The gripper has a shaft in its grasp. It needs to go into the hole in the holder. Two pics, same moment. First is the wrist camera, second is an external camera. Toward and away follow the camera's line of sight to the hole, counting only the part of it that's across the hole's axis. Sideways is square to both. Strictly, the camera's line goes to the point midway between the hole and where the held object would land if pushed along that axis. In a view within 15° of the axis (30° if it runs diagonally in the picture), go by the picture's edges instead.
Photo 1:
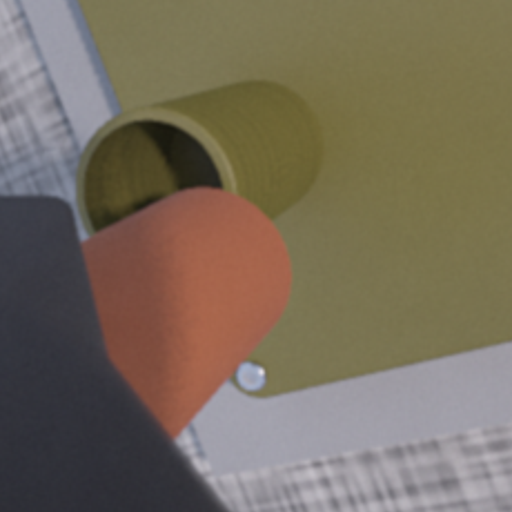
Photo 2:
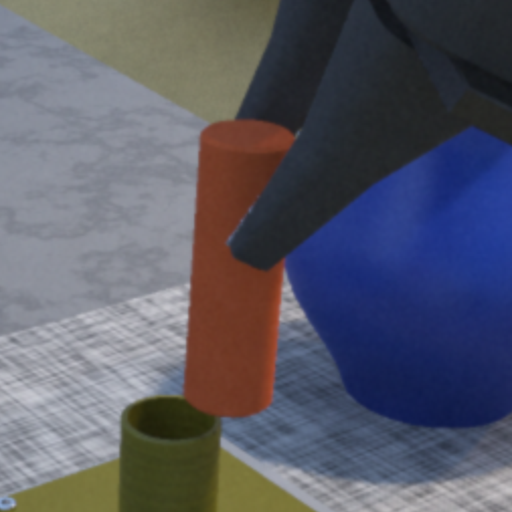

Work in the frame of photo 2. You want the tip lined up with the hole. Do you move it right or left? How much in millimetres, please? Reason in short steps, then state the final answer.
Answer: Tip at x=227, y=398, hole at x=171, y=417
Gap along the axis ≈ 8.0 mm
Pushed straight in, it lands at x=225, y=427
Its miss has a component of 55.0 px right
Scale that way ≈ 4.19 px/mm
Offset = 55.0 / 4.19 = 13.1 mm
=> Left, 13.1 mm

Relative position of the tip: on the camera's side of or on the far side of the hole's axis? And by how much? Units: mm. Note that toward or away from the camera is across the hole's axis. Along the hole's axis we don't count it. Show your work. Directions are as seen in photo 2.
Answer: Photo 2: tip at x=227, y=398, hole at x=171, y=417
Photo 1: tip at x=210, y=269, hole at x=151, y=197
Let g be the gap along the axis, d the offset away from photo 2's camera, and s the offset to the right in photo 2
s ≈ 13.1 mm
In photo 2 it looks 5.3 mm out along the axis: 0.87 g + 0.49 d - 0.01 s = 5.3
In photo 1 it looks -3.0 mm out along the axis: 0.46 g - 0.6 d - 0.65 s = -3.0
Solving: g = 8.0 mm, d = -3.1 mm
=> Camera's side, 3.1 mm

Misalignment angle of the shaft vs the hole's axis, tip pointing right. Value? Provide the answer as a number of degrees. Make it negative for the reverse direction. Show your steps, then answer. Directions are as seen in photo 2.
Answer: Tip at x=227, y=398
50 mm back along its center line: x=242, y=201
If it were straight, that would be at x=238, y=202
The difference has a component of 4.4 px right
At about 4.49 px/mm, that's 4.4 / 4.49 = 1.0 mm
Its tail end leans asin(1.0 / 50) = 1° that way, so its tip points left
=> -1
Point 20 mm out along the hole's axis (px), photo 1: x=80, y=230
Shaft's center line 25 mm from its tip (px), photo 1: x=126, y=334
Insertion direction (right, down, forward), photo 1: [0.46, -0.26, 0.85]
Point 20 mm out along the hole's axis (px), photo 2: x=174, y=343
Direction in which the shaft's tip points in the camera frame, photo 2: [-0.03, 0.92, 0.39]
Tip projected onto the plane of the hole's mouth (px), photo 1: x=232, y=253
